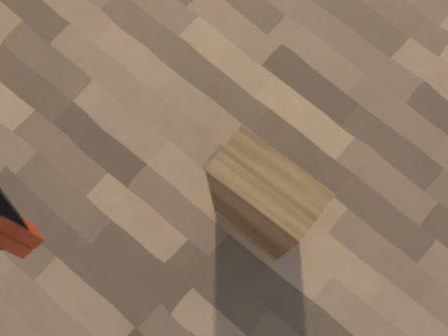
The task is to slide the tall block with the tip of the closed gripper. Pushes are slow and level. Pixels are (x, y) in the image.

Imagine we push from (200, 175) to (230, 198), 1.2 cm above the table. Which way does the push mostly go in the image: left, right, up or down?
right

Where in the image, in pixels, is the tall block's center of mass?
(262, 206)

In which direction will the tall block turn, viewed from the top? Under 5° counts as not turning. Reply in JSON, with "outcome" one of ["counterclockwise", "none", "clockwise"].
{"outcome": "none"}
